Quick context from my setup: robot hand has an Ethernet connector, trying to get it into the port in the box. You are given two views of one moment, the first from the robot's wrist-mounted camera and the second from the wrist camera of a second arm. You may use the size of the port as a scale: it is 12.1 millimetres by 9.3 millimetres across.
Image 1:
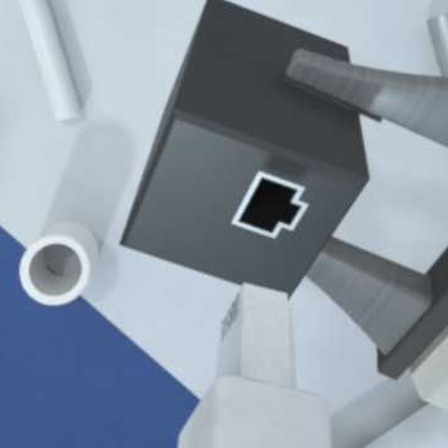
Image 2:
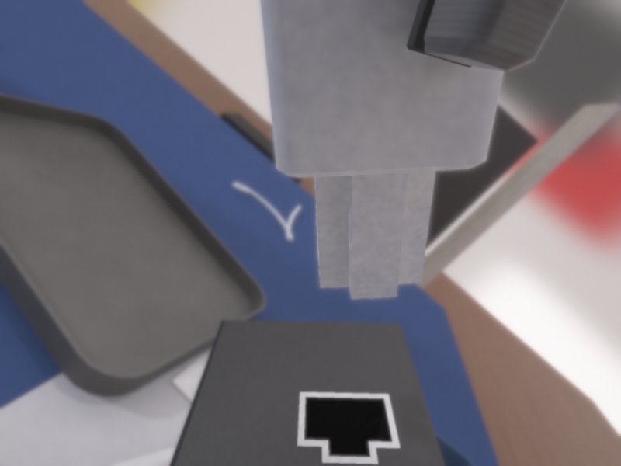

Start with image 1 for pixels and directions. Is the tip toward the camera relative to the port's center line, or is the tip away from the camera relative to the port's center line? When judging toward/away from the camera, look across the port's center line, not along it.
toward
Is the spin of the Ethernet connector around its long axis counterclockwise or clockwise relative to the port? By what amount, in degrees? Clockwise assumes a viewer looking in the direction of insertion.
2 deg counterclockwise
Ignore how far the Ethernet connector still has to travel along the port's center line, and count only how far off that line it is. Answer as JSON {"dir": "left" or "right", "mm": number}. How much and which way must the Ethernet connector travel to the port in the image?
{"dir": "right", "mm": 1.4}
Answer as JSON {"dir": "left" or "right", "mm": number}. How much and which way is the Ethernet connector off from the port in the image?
{"dir": "left", "mm": 1.4}
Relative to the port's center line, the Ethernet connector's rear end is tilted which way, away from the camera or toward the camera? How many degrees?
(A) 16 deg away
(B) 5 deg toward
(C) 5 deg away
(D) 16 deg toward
C
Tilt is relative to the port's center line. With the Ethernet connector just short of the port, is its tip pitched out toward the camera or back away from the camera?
Out toward the camera
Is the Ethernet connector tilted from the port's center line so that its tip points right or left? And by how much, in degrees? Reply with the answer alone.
3 deg left
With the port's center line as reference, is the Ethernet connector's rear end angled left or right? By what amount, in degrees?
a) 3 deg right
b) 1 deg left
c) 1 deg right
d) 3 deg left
a
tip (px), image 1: [251, 309]
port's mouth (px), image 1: [267, 205]
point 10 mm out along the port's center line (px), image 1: [264, 247]
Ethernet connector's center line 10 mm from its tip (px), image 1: [250, 376]
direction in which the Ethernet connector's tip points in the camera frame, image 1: [0.05, -0.58, 0.81]
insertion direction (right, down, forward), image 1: [0.10, -0.51, 0.86]
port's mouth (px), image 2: [346, 418]
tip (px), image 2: [366, 270]
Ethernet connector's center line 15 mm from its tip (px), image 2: [370, 150]
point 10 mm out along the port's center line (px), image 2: [350, 367]
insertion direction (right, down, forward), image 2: [-0.02, 0.90, 0.43]
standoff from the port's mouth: 23.9 mm
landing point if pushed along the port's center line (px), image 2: [353, 407]
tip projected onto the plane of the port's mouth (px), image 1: [259, 197]
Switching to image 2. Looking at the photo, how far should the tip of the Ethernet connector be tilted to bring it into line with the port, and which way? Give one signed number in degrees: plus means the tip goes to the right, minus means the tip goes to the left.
-3°
